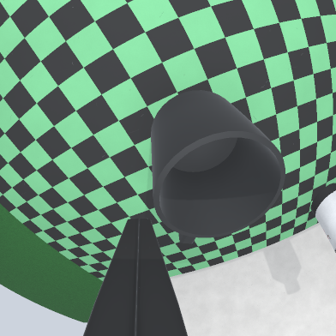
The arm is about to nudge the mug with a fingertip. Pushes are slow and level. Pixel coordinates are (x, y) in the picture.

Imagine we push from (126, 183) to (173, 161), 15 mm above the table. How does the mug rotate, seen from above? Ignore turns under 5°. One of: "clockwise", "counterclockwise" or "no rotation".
no rotation
